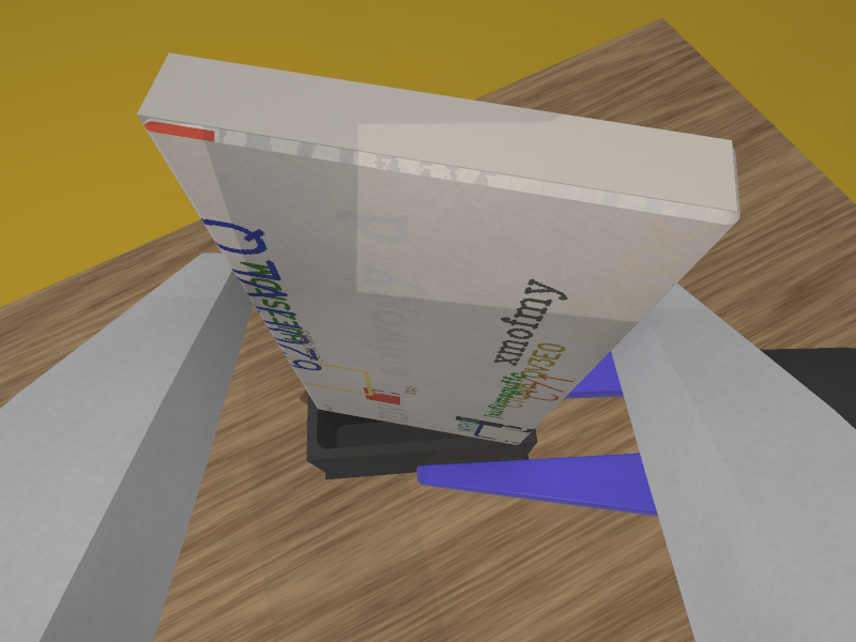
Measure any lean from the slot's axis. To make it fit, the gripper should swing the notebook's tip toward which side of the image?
Right
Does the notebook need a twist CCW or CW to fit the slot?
It needs a 14.1° twist CCW.
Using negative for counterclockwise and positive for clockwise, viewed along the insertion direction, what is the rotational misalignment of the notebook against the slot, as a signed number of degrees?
+14.1°
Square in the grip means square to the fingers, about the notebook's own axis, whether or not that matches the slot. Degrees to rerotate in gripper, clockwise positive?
-9.3°
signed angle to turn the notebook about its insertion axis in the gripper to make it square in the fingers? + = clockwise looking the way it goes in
-9.3°
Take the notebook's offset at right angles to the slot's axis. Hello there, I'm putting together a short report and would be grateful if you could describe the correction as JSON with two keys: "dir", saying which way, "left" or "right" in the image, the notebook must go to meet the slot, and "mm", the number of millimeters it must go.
{"dir": "left", "mm": 0.8}
